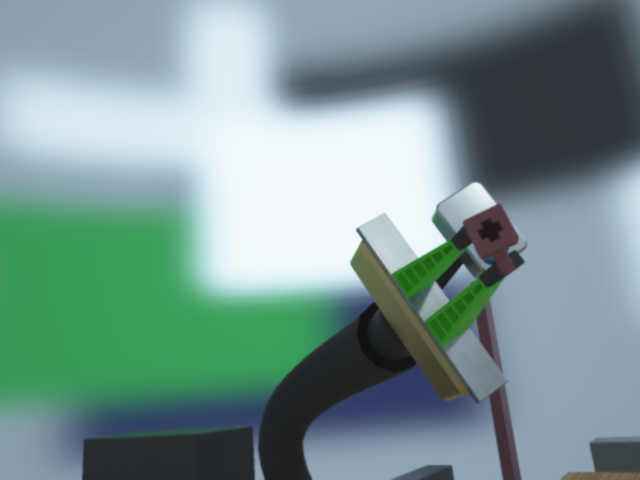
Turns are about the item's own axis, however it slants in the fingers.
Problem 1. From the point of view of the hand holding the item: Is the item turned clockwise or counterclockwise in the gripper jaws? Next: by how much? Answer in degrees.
10° counterclockwise
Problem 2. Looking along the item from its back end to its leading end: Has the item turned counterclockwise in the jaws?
yes
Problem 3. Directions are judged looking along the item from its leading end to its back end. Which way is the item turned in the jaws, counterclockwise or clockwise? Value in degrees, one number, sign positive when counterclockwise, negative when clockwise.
-10
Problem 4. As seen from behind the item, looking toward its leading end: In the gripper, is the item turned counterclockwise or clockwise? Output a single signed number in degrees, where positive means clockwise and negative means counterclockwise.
-10
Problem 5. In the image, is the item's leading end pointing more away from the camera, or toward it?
toward
